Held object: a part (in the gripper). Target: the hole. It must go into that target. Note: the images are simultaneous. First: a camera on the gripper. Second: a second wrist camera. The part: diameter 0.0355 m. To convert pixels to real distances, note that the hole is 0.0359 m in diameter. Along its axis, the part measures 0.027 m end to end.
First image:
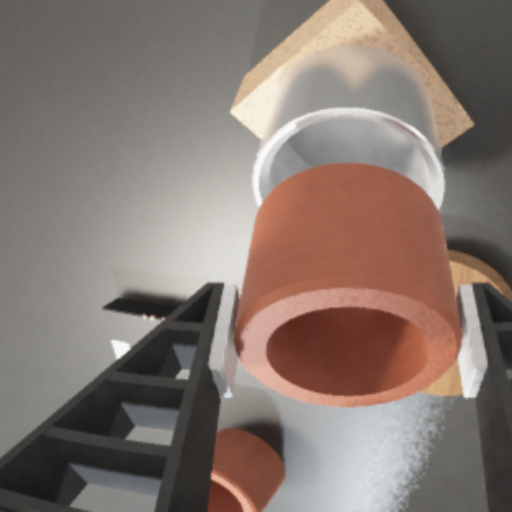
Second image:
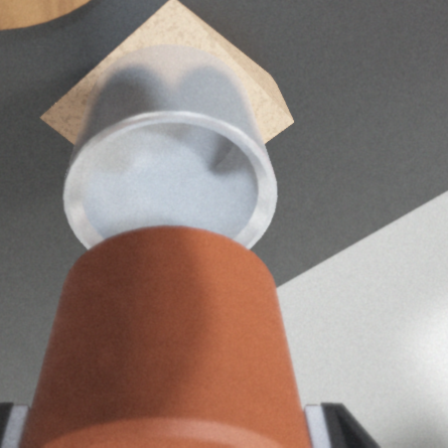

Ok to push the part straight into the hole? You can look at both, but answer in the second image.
No. Shift the part 0.0005 m right and 0.0043 m towards the camera. Then slide it straight in.
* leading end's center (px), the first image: (348, 238)
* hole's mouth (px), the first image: (348, 192)
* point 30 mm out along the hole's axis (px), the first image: (343, 298)
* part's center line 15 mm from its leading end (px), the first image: (348, 300)
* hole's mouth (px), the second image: (170, 204)
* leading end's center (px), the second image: (169, 305)
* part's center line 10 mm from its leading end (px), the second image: (168, 367)
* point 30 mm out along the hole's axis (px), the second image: (173, 356)
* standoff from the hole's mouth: 0.0189 m
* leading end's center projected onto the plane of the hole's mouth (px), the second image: (168, 220)
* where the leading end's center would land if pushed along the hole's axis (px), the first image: (350, 176)
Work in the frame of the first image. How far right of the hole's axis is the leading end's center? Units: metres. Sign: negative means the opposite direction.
0.0003
